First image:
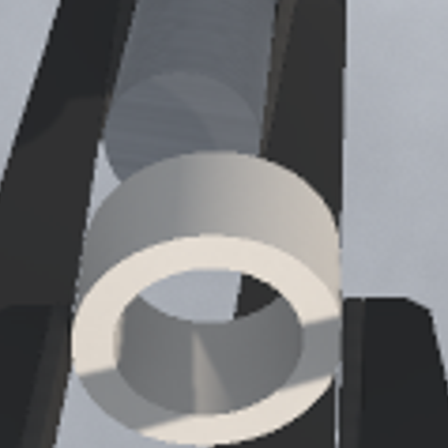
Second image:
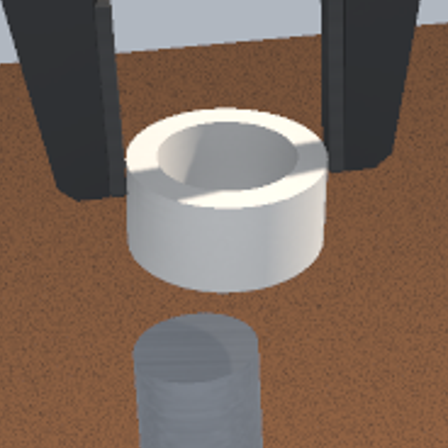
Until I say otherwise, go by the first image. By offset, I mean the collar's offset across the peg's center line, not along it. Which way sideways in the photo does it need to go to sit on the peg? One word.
left
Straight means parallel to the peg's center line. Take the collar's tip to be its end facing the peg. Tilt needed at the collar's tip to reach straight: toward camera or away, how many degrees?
Away, 5°
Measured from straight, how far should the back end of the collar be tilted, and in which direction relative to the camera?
5°, toward the camera
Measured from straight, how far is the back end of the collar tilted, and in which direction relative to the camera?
5°, away from the camera
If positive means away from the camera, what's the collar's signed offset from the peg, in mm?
+1 mm
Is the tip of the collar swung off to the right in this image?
No.
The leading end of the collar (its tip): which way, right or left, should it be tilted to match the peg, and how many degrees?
Right, 4°
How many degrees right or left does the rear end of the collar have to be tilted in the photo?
4° left.
